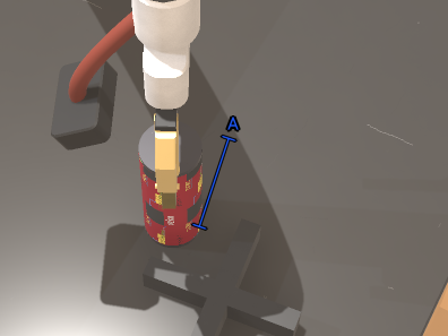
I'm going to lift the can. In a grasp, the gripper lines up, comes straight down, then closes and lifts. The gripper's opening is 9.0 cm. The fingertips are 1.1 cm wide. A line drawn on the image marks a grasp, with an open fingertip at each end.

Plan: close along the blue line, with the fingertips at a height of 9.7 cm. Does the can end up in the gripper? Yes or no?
No
